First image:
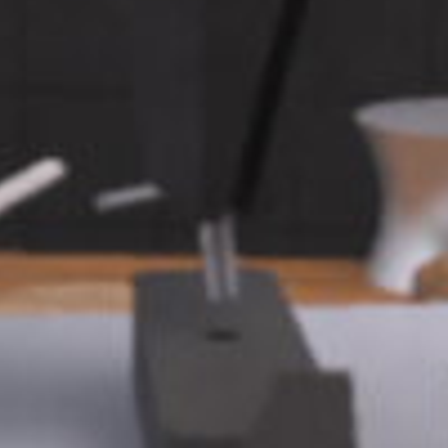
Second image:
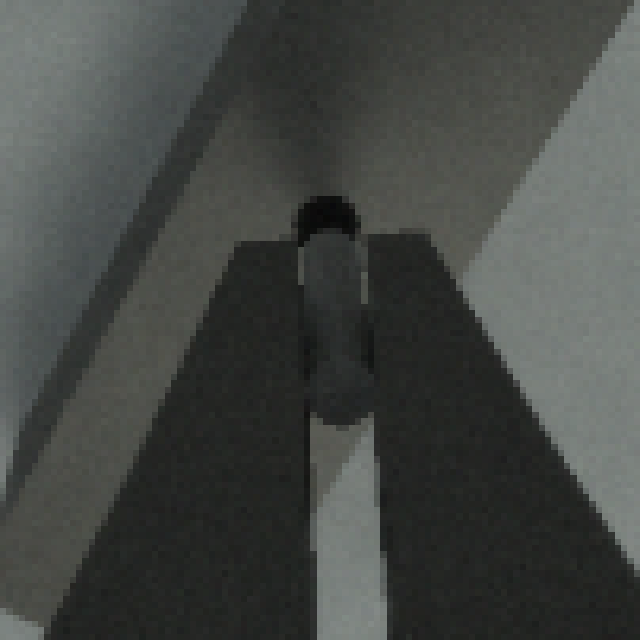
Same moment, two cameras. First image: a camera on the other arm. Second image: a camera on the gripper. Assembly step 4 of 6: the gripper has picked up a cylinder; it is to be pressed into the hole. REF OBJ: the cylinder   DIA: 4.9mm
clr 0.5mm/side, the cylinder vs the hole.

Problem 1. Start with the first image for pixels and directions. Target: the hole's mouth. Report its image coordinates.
(222, 335)
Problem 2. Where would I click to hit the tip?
(223, 296)
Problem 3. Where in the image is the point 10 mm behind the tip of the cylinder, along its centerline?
(216, 235)
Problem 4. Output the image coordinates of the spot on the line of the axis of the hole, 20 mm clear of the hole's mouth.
(221, 214)
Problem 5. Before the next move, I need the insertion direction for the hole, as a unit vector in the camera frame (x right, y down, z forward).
[-0.03, 0.96, 0.28]
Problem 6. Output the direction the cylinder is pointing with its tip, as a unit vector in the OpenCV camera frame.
[0.08, 0.98, 0.16]
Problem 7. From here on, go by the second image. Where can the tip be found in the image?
(331, 257)
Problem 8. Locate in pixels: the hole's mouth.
(326, 225)
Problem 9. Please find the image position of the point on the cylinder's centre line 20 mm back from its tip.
(337, 337)
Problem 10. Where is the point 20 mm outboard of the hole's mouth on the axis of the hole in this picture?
(332, 335)
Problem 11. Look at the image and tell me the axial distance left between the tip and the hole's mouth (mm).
6
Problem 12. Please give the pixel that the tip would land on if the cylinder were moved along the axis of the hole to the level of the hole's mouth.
(329, 225)
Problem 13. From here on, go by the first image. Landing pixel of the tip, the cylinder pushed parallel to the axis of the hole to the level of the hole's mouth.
(223, 335)
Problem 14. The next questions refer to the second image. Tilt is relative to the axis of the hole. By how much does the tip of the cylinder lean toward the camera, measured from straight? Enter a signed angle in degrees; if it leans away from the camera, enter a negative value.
-9°
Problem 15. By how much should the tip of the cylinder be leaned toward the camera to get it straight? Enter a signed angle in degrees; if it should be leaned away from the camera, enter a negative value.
9°
